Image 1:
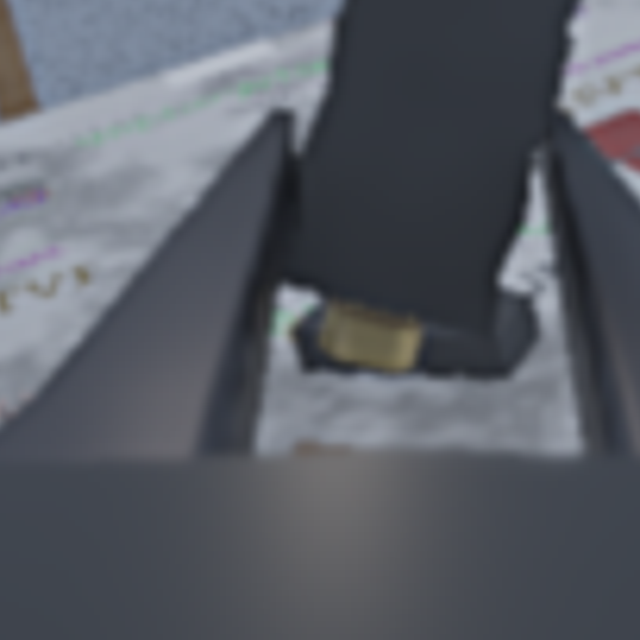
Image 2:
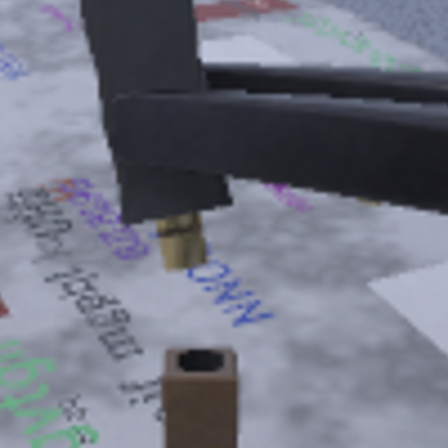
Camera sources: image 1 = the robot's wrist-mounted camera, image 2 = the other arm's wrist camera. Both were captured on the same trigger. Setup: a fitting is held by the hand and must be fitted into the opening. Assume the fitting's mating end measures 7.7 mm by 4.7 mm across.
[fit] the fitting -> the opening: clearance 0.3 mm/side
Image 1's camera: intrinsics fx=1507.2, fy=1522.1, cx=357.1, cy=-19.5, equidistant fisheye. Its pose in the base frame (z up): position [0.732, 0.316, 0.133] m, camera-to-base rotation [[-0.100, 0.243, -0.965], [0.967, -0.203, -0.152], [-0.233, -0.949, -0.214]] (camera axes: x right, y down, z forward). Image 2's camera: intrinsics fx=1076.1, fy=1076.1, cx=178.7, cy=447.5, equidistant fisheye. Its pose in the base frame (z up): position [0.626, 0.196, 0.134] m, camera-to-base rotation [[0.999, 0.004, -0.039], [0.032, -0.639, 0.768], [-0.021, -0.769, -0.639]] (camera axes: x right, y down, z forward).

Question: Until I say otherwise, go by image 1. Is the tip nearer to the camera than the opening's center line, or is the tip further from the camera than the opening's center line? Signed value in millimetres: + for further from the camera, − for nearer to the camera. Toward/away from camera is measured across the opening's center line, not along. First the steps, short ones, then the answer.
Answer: Image 1: tip at (364,355), opening at (353,467)
Image 2: tip at (187,267), opening at (200,360)
Let g be the gap along the axis, d the offset away from image 1's camera, and s the offset to the right in image 1
s ≈ 0.2 mm
In image 1 it looks 9.2 mm out along the axis: 0.84 g + 0.54 d = 9.2
In image 2 it looks -1.3 mm across the axis (right is positive): -1.0 d - 0.04 s = -1.3
Solving: g = 10.1 mm, d = 1.3 mm
So: 1.3
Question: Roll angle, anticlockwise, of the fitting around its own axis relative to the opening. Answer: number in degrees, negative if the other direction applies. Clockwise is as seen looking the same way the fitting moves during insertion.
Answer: 3
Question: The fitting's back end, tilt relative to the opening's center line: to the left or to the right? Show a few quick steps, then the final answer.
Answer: Tip at (364,355)
20 mm back along its center line: (427,122)
If it were straight, that would be at (383,126)
The difference has a component of 45.0 px to the right
At about 12.75 px/mm, that's 45.0 / 12.75 = 3.5 mm
Its back end leans asin(3.5 / 20) = 10° that way, so its tip points to the left
So: Right
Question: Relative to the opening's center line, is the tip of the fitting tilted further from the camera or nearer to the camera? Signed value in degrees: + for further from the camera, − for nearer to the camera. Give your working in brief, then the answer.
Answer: If it were straight, the fitting would be seen about 61° from end-on
It's seen about 72° from end-on
Its back end leans 72 - 61 = 11° further from the camera, so its tip points nearer to the camera
So: -11
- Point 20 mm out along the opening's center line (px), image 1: (370,252)
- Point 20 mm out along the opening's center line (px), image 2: (199,173)
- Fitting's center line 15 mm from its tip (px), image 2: (159,125)
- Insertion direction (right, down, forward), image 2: [0.01, 0.93, 0.38]
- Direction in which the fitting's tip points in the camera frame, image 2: [0.19, 0.96, 0.21]
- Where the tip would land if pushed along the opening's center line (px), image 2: (188,360)
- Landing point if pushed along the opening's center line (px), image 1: (356,459)
